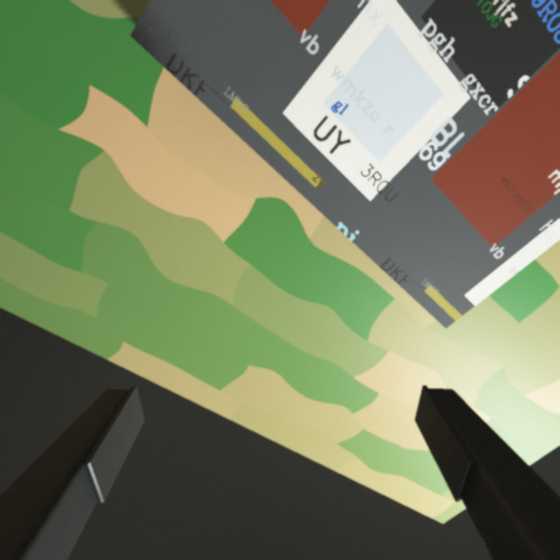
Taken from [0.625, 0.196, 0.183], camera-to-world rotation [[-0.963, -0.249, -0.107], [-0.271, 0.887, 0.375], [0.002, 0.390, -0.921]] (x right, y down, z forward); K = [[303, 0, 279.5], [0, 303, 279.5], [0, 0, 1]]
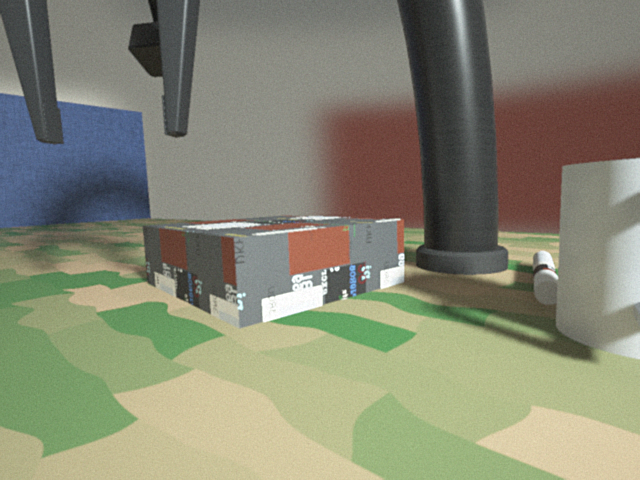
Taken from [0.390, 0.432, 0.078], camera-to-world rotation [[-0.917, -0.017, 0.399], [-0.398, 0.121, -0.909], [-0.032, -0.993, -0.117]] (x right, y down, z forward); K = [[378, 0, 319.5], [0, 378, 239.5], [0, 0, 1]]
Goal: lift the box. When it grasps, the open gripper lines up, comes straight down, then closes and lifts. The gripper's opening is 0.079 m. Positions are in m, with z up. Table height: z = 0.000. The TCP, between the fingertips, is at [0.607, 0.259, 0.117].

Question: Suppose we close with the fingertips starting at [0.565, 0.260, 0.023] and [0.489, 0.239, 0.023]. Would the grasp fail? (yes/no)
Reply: yes
